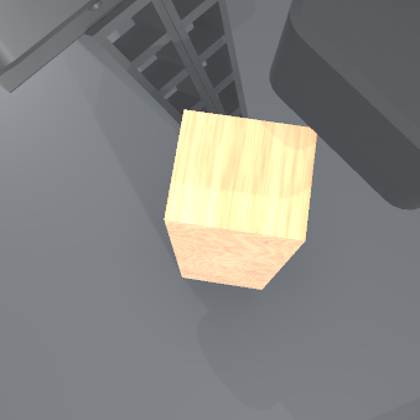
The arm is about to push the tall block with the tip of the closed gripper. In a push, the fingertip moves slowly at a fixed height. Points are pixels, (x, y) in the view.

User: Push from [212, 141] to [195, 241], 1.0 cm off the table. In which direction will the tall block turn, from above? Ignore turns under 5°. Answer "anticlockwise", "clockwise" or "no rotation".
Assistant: anticlockwise
